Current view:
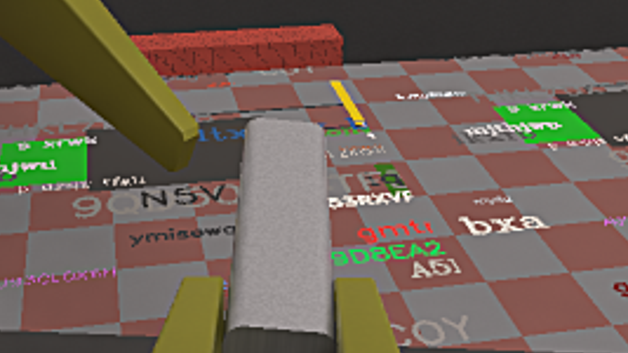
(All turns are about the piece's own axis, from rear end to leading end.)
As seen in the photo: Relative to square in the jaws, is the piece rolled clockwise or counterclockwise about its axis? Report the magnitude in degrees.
5° clockwise

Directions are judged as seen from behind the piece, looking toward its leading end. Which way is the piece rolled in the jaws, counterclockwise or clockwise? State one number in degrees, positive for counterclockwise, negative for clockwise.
-5
